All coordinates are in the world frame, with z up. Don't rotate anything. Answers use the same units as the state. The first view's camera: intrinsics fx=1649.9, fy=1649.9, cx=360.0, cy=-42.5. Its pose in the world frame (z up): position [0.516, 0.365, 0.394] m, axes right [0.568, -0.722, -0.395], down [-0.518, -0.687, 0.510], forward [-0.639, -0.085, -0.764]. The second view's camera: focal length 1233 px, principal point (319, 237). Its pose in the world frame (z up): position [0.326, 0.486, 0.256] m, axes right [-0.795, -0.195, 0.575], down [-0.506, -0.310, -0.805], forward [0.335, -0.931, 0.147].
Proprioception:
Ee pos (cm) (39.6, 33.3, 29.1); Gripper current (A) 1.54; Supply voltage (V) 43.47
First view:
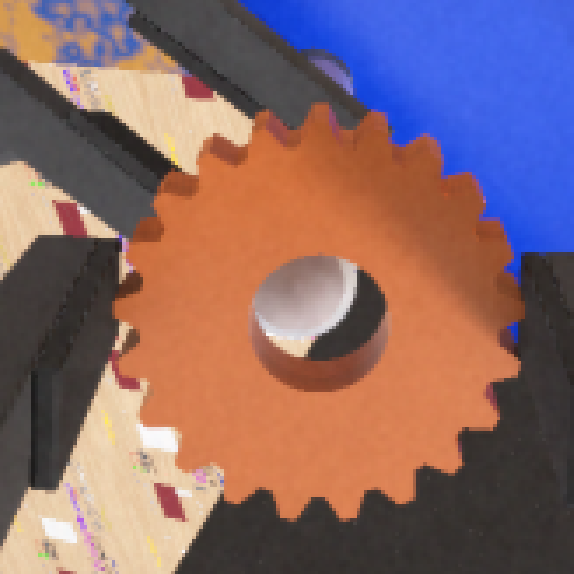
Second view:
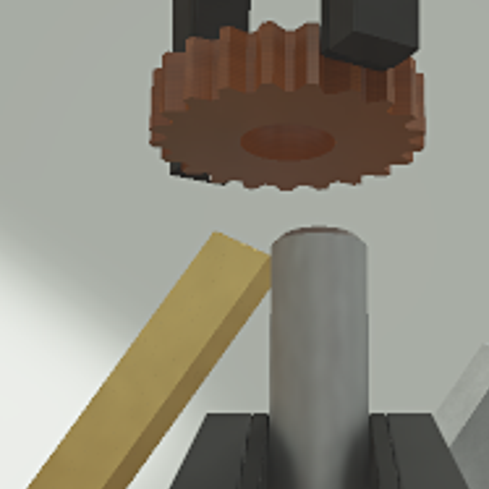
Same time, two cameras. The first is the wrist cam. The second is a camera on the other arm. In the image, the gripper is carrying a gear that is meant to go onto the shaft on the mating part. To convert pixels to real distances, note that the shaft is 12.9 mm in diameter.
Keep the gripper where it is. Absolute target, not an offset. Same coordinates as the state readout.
(39.6, 33.3, 29.1)
